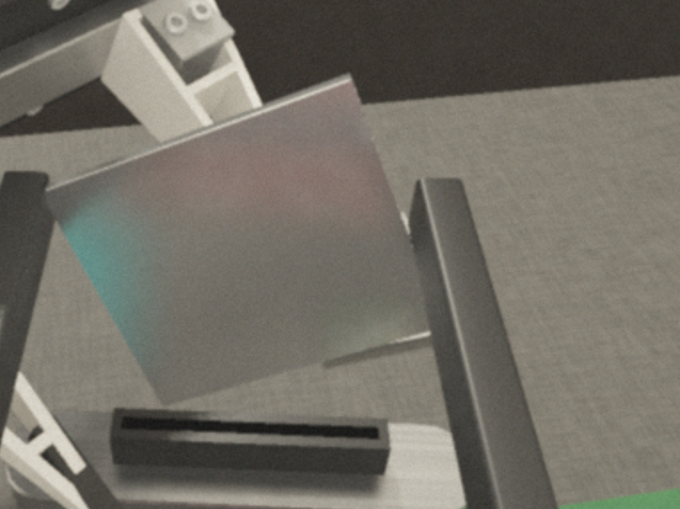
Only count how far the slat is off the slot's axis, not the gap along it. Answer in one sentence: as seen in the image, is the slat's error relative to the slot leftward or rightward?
Its error is rightward.
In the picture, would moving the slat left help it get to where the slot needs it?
Yes
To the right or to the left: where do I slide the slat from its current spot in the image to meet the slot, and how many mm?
To the left, 8.5 mm
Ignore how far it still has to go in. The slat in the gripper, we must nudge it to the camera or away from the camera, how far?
Away from the camera, 4.6 mm.
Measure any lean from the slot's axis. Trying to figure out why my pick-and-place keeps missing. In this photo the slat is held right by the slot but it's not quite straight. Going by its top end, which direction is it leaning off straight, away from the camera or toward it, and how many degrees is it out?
Away from the camera, 13°
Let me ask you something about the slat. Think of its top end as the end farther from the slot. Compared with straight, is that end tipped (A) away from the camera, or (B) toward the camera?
A
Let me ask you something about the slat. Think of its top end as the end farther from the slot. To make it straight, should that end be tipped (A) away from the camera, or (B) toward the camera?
B
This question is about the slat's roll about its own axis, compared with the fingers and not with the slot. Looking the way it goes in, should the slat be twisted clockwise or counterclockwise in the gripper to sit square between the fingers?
It should be twisted counterclockwise in the gripper.
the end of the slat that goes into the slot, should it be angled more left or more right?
left
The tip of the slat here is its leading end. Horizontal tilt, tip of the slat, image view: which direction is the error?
Right
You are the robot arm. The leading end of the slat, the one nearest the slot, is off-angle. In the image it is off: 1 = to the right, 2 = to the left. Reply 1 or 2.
1
